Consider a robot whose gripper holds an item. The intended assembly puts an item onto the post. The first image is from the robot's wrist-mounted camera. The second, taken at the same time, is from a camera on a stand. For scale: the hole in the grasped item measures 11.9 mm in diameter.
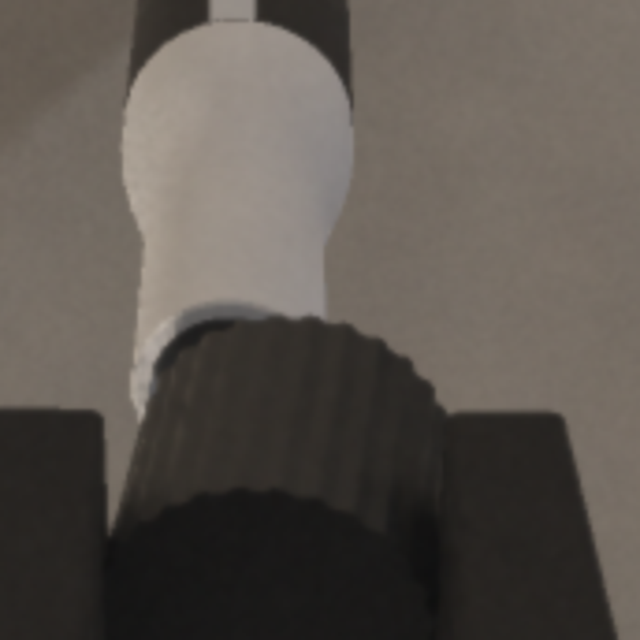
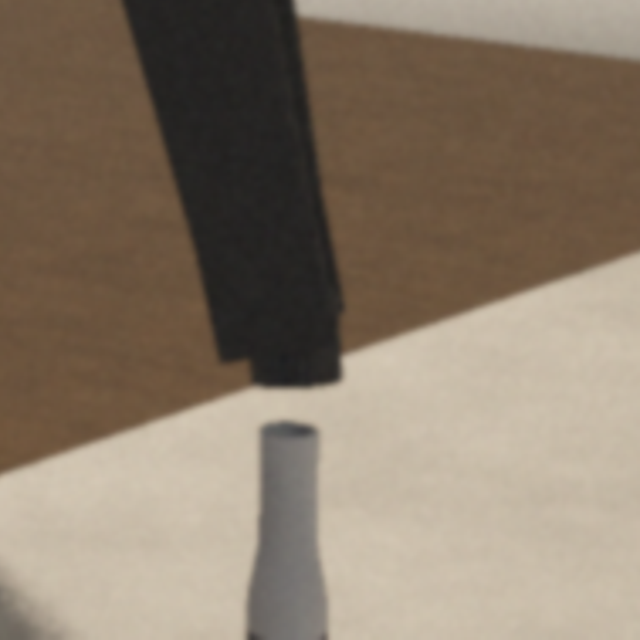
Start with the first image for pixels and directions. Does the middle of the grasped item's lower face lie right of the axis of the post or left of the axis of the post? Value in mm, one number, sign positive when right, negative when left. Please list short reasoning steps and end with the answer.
Leading end at (297, 451), post at (229, 390)
Gap along the axis ≈ 9.5 mm
Pushed straight on, it lands at (297, 366)
Its miss has a component of 67.6 px right
Scale that way ≈ 18.61 px/mm
Offset = 67.6 / 18.61 = 3.6 mm
Answer: 3.6

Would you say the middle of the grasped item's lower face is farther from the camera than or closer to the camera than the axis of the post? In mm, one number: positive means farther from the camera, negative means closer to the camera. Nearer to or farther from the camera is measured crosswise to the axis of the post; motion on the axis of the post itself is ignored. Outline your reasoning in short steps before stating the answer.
The first image: leading end at (297, 451), post at (229, 390)
The second image: leading end at (297, 381), post at (289, 428)
Let g be the gap along the axis, d the offset away from the first image's camera, and s the offset to the right in the first image
s ≈ 3.6 mm
In the first image it looks 3.0 mm out along the axis: 0.46 g + 0.89 d - 0.02 s = 3.0
In the second image it looks 8.1 mm out along the axis: 0.96 g + 0.02 d - 0.28 s = 8.1
Solving: g = 9.5 mm, d = -1.5 mm
Answer: -1.5

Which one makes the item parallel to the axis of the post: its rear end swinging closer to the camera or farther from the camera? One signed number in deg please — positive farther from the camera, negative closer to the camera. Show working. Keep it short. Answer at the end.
Leading end at (297, 451)
10 mm back along its center line: (275, 563)
If it were straight, that would be at (298, 550)
The difference has a component of 14.6 px farther from the camera
At about 17.84 px/mm, that's 14.6 / 17.84 = 0.8 mm
Its rear end leans asin(0.8 / 10) = 5° that way, so its leading end points closer to the camera
Answer: -5

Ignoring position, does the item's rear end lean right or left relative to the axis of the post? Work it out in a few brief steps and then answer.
Leading end at (297, 451)
10 mm back along its center line: (275, 563)
If it were straight, that would be at (298, 550)
The difference has a component of 21.9 px left
At about 20.65 px/mm, that's 21.9 / 20.65 = 1.1 mm
Its rear end leans asin(1.1 / 10) = 6° that way, so its leading end points right
Answer: Left
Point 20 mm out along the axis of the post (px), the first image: (222, 580)
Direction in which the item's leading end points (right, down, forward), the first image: [0.12, -0.61, 0.79]
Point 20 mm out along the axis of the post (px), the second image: (290, 317)
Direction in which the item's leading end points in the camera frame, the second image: [0.06, 1.00, -0.02]
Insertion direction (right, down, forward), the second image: [0.00, 1.00, 0.10]
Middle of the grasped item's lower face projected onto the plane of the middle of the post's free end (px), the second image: (296, 435)
